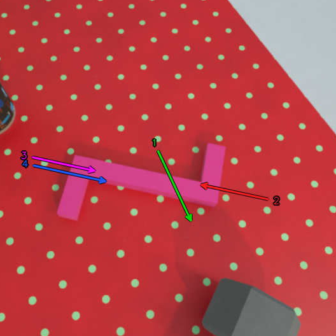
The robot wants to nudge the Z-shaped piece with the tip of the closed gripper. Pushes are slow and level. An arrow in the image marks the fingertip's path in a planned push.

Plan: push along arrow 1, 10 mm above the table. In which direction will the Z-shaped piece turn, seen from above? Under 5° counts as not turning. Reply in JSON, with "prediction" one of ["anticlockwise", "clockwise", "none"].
{"prediction": "clockwise"}
